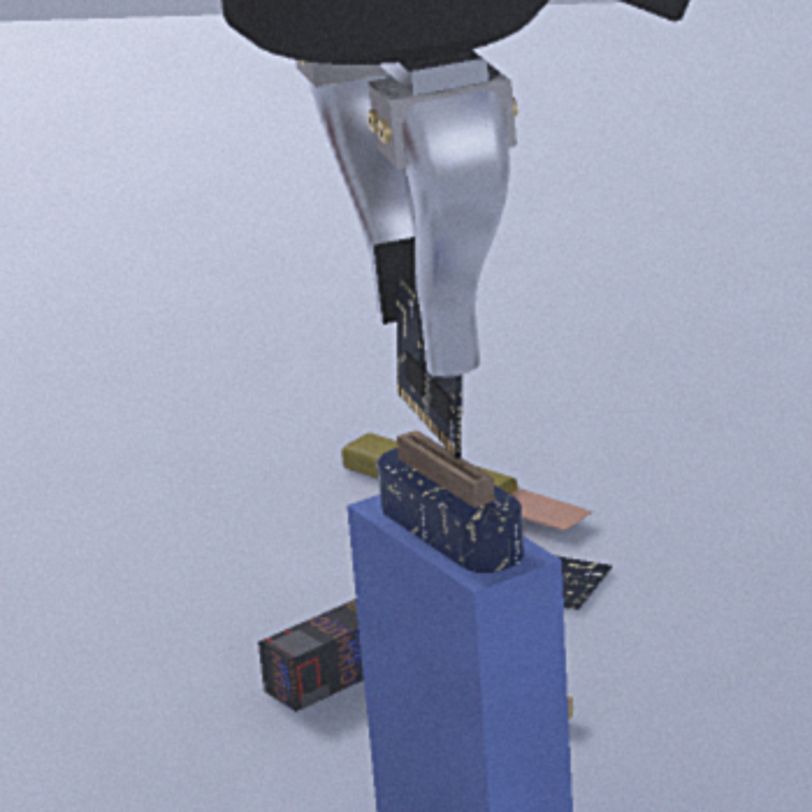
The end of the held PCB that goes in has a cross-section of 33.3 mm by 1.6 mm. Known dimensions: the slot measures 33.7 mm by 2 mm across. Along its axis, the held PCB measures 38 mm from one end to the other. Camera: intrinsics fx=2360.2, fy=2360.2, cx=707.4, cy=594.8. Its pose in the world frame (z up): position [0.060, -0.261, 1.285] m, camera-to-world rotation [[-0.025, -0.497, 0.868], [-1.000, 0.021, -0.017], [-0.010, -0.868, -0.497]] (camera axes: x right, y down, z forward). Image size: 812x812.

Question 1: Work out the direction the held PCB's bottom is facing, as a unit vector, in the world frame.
[0.22, 0.09, -0.97]
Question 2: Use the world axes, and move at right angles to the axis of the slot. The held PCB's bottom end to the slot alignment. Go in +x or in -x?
-x
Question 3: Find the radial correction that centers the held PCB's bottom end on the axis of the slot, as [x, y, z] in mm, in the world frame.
[-10.4, -4.8, 0.0]
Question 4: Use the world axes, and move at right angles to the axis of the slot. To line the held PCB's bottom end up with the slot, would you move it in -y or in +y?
-y
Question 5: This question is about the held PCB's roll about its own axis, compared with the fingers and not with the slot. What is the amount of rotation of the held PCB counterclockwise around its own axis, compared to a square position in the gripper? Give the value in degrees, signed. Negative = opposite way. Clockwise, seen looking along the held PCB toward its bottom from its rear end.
10
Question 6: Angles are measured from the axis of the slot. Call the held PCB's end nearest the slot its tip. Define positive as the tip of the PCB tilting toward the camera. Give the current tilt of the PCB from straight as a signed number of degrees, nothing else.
-13
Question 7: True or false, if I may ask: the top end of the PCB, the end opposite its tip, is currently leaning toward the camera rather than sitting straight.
True
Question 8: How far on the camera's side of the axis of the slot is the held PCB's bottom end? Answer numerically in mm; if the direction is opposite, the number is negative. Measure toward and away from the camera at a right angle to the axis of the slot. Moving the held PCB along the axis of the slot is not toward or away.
-11
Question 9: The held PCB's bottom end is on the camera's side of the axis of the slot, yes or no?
No
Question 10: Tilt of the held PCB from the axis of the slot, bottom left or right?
Left
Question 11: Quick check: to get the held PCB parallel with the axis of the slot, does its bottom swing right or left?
Right
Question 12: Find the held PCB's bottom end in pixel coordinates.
(428, 425)
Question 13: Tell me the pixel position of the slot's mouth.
(444, 456)
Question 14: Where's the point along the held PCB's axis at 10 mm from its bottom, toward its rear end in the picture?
(428, 396)
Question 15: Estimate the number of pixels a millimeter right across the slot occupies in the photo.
3.7
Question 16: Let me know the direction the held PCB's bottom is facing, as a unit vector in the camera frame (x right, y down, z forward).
[-0.09, 0.74, 0.67]
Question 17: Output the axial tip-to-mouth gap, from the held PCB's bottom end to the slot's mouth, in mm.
4 mm
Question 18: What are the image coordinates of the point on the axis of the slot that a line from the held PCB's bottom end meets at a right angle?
(443, 441)
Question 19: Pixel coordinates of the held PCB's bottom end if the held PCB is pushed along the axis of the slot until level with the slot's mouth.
(429, 439)
